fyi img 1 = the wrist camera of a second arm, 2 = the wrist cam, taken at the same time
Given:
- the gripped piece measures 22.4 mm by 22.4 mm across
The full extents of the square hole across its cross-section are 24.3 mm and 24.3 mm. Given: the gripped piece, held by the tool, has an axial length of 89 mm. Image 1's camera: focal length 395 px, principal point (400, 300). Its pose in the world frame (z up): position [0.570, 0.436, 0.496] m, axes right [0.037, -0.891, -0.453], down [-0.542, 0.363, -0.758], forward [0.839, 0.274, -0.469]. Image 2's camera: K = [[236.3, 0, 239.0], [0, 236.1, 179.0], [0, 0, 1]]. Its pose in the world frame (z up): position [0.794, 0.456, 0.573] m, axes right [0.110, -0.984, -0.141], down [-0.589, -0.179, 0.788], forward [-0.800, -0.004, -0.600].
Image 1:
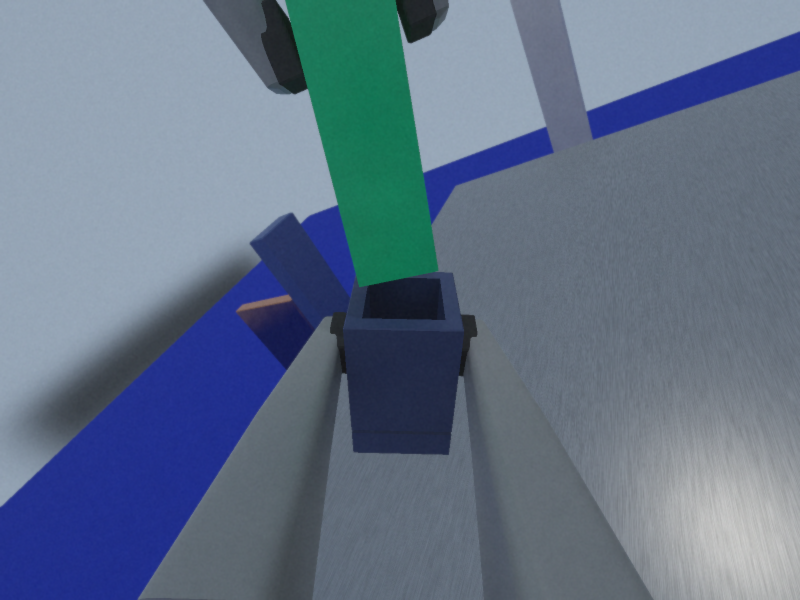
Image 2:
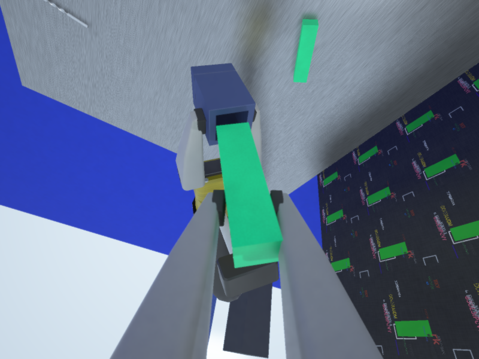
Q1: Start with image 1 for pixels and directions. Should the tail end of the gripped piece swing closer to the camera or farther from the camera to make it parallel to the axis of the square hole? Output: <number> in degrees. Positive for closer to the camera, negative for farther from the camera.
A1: 7
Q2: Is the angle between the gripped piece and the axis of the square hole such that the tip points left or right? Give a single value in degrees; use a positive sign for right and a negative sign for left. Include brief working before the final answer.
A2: Tip at (396, 265)
50 mm back along its center line: (357, 78)
If it were straight, that would be at (397, 74)
The difference has a component of 41.7 px left
At about 4.17 px/mm, that's 41.7 / 4.17 = 10.0 mm
Its tail end leans asin(10.0 / 50) = 12° that way, so its tip points right
Answer: 12
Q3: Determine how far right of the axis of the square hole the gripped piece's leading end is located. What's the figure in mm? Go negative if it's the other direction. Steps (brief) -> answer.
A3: Tip at (396, 265), square hole at (404, 296)
Gap along the axis ≈ 11.3 mm
Pushed straight in, it lands at (396, 296)
Its miss has a component of 7.8 px left
Scale that way ≈ 3.15 px/mm
Offset = 7.8 / 3.15 = 2.5 mm
Answer: -2.5
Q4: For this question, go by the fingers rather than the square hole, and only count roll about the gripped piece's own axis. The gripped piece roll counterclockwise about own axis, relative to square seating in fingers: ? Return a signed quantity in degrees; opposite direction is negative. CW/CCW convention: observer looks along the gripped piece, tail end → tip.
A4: 1
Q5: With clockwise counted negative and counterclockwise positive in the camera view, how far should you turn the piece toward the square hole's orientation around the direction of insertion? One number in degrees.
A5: -6°
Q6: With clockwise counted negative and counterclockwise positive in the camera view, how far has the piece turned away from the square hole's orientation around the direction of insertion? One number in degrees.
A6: +6°
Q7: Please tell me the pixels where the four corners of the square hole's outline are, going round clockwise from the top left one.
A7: (369, 277), (440, 278), (445, 320), (362, 318)
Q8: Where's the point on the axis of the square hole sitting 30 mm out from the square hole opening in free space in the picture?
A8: (405, 205)
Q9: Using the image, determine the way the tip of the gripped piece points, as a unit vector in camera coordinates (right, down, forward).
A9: [0.19, 0.88, 0.43]
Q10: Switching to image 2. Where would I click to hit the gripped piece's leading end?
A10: (233, 137)
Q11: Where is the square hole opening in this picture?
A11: (231, 126)
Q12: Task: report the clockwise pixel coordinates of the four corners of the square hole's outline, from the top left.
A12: (215, 115), (248, 110), (244, 135), (215, 140)
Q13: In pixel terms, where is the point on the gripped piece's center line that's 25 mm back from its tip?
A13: (238, 161)
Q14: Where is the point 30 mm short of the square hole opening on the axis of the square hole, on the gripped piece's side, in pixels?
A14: (245, 155)
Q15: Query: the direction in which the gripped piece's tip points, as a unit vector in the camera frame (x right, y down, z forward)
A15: [-0.14, -0.74, 0.66]
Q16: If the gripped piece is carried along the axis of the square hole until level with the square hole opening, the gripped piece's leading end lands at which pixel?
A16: (228, 126)
